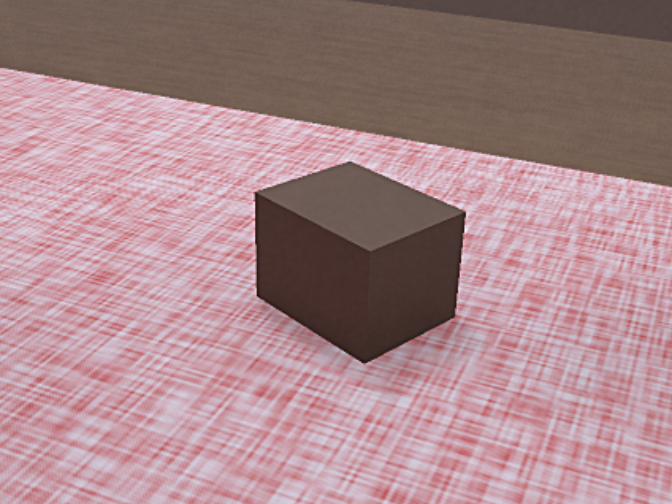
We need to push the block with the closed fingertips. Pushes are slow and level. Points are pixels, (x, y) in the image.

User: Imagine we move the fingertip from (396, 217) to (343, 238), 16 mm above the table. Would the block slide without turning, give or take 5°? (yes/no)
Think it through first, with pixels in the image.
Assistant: In the image, it goes mostly left.
The center of mass is at (356, 255). Projected to the push's height, it's at (356, 271).
The push's line passes above the center of mass.
Pushing left, above the center of mass, turns it counterclockwise.
Answer: no
